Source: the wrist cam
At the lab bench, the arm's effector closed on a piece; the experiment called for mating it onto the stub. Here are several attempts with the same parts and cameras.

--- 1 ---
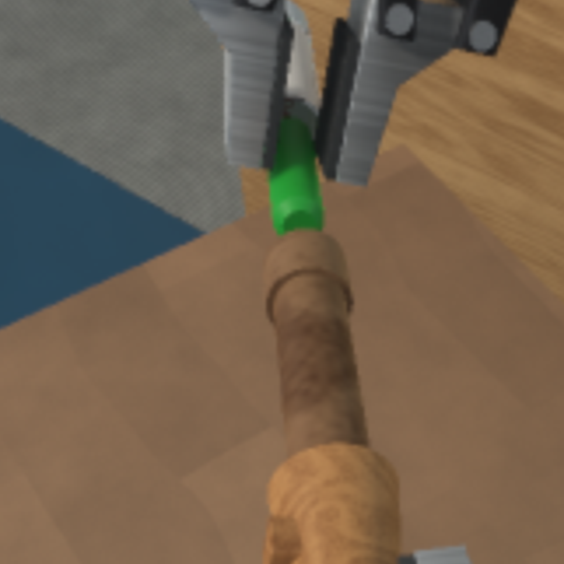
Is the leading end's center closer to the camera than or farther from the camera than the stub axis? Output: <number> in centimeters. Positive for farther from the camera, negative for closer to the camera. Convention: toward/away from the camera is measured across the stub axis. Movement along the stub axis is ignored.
0.00
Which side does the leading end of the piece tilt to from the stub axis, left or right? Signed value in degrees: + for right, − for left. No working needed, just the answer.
0
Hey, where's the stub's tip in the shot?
[299, 225]

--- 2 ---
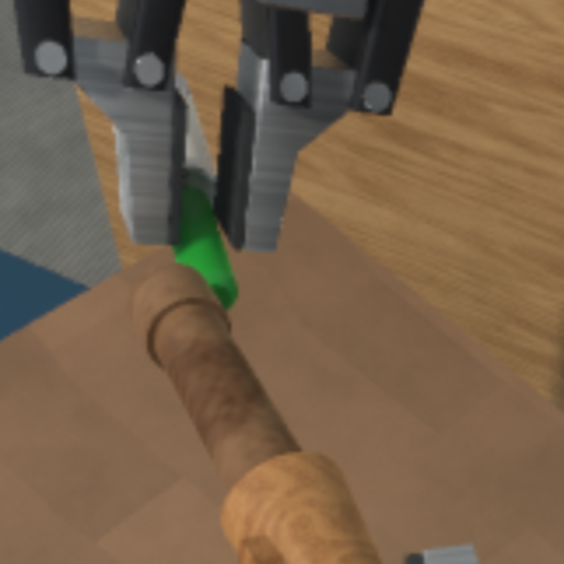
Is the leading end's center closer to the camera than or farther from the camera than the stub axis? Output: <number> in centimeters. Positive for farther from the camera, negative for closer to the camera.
-0.39
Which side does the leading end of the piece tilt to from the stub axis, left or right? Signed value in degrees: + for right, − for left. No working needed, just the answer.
-10
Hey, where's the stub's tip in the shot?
[213, 299]

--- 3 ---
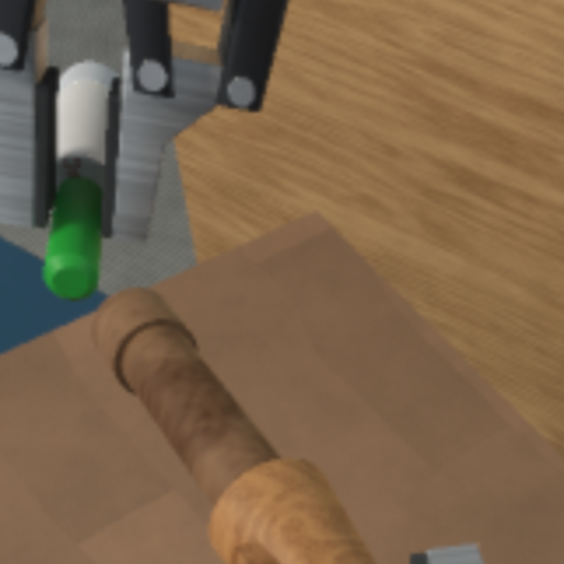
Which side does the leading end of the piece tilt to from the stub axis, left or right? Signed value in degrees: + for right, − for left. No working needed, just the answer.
-21
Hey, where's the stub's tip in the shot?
[70, 282]
